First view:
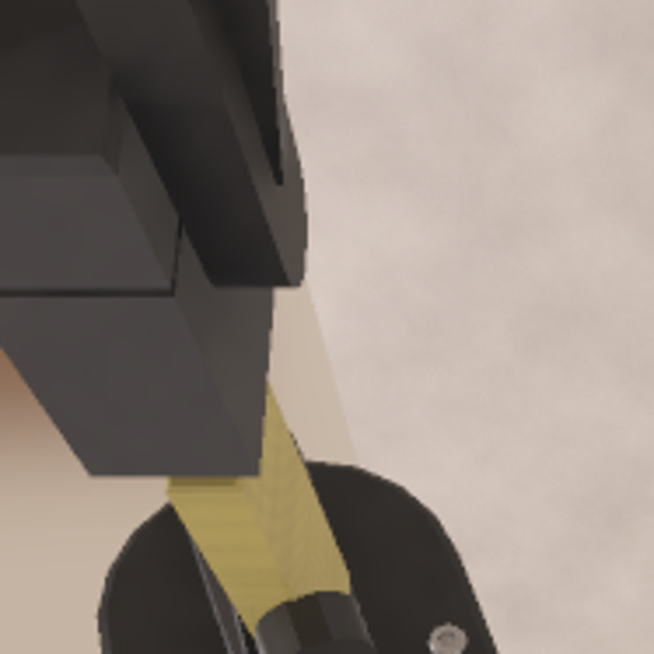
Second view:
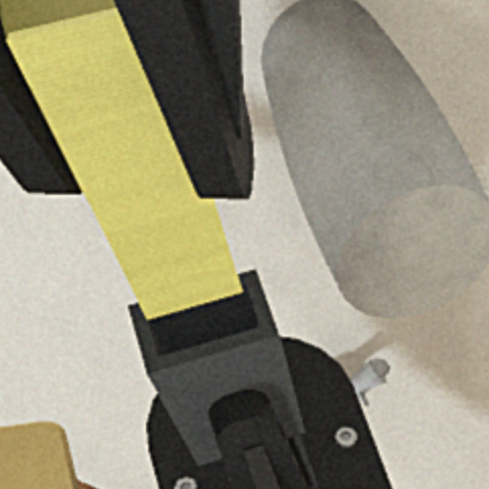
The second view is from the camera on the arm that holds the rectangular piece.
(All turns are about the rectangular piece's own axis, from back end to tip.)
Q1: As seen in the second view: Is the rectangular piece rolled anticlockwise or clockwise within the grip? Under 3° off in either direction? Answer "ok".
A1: Anticlockwise

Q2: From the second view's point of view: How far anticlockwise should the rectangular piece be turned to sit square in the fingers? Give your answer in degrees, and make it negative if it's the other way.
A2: -21.5

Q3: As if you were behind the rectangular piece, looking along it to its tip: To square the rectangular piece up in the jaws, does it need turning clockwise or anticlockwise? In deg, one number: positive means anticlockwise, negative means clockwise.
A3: -21.5

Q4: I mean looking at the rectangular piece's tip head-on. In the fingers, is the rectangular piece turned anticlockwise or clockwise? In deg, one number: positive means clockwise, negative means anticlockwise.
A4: +21.5
